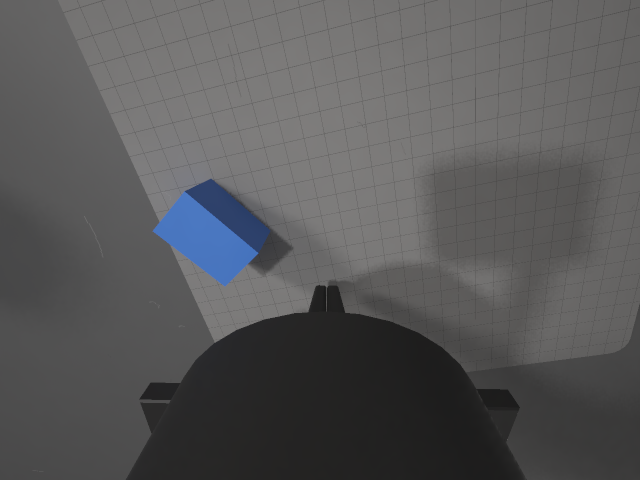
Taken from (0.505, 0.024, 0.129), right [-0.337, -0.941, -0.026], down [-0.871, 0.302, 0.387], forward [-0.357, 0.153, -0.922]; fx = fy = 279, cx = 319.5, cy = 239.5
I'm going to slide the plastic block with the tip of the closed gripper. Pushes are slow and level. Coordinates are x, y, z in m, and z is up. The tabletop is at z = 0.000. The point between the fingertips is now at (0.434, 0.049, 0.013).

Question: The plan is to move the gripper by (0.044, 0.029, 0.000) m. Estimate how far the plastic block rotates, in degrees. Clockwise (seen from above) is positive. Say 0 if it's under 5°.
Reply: -20
